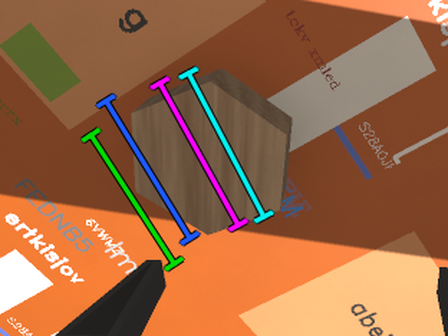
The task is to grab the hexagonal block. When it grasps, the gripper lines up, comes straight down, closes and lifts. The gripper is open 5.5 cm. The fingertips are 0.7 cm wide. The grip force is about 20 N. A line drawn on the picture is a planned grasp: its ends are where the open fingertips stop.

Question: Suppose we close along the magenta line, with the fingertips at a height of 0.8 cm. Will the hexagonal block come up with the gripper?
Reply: Yes
